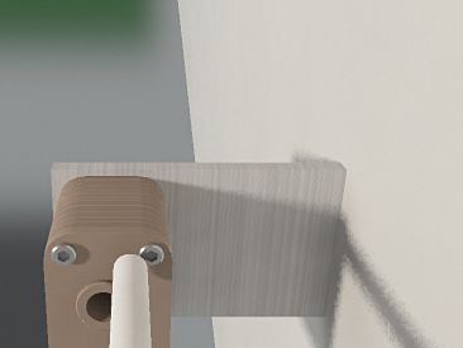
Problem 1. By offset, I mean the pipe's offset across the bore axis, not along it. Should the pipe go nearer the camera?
No

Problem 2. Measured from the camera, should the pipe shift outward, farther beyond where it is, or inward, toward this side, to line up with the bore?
Outward

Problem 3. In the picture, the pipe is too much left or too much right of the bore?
Too much right

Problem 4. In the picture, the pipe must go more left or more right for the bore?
More left

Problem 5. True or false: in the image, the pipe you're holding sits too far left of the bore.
False
